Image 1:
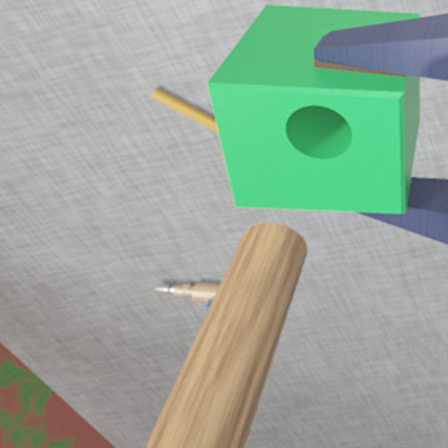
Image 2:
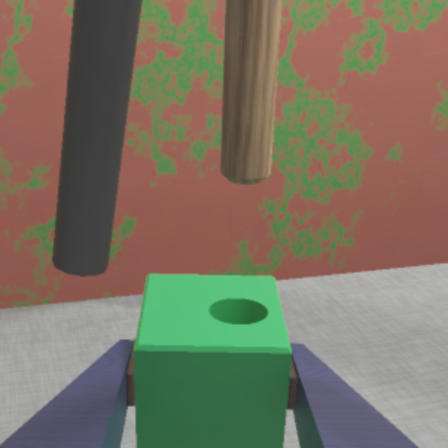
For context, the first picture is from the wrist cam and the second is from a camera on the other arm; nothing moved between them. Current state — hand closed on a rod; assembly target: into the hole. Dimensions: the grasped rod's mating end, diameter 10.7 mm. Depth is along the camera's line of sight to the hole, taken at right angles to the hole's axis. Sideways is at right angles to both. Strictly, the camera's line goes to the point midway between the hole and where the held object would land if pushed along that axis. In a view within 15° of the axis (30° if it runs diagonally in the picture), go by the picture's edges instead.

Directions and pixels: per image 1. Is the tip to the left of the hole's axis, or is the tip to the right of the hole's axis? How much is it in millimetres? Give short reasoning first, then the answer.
Tip at (277, 239), hole at (319, 133)
Gap along the axis ≈ 31.3 mm
Pushed straight in, it lands at (319, 133)
Its miss has a component of 0.0 px left
Scale that way ≈ 4.88 px/mm
Offset = 0.0 / 4.88 = 0.0 mm
=> 0.0 mm
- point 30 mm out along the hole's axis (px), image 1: (279, 234)
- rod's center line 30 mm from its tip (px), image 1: (210, 410)
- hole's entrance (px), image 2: (238, 310)
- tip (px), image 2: (244, 179)
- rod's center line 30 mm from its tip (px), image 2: (252, 27)
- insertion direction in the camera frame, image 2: [-0.02, 0.89, 0.46]
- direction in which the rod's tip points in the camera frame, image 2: [-0.02, 0.89, 0.46]
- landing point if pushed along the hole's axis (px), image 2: (238, 310)
